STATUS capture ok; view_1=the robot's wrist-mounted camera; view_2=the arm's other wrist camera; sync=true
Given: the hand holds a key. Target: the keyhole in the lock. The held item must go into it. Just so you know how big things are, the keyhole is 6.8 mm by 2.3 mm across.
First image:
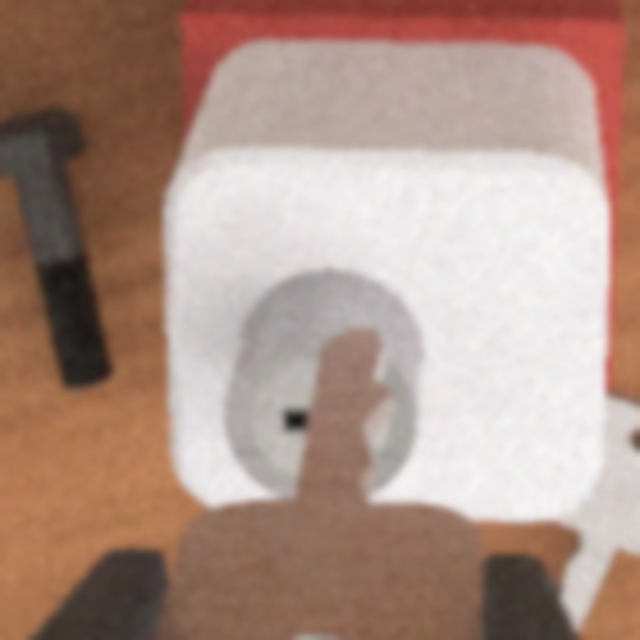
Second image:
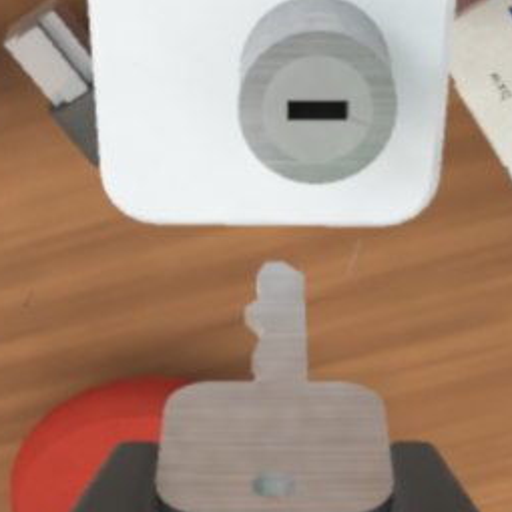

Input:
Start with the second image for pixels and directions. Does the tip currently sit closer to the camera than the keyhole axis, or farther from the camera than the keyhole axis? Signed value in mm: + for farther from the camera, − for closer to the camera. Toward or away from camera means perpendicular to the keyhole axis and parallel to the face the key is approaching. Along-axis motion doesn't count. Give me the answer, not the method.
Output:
14

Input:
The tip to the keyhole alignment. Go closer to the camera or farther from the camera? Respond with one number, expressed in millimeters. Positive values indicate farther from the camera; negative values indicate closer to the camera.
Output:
-14

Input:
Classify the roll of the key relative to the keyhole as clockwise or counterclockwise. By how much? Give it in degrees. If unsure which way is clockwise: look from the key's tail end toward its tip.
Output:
Counterclockwise, 1 deg

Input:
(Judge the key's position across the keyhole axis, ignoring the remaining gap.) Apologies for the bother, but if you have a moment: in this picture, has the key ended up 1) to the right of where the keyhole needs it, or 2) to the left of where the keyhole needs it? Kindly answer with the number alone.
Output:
2
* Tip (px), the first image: (363, 337)
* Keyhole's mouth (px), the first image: (320, 421)
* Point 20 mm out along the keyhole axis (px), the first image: (297, 558)
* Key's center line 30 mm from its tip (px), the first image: (332, 560)
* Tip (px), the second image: (274, 269)
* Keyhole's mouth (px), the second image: (317, 110)
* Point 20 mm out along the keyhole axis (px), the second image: (322, 187)
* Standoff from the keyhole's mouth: 10 mm
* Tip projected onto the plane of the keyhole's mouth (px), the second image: (274, 227)
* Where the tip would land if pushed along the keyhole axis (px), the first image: (371, 278)

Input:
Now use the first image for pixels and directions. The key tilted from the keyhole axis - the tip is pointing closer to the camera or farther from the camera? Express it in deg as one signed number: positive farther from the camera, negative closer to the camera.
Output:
0
